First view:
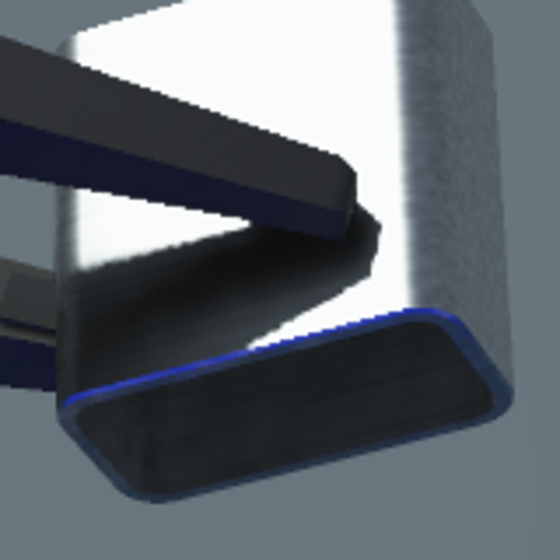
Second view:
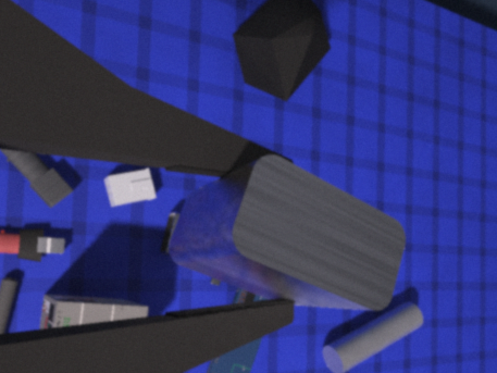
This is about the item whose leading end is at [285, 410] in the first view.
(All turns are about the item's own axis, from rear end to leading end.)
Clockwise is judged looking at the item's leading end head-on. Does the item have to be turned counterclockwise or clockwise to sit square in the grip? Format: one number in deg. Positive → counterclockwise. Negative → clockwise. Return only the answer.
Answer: -22
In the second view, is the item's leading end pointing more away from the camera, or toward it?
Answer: away
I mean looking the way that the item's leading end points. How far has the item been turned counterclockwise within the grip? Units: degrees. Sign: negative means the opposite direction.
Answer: -22
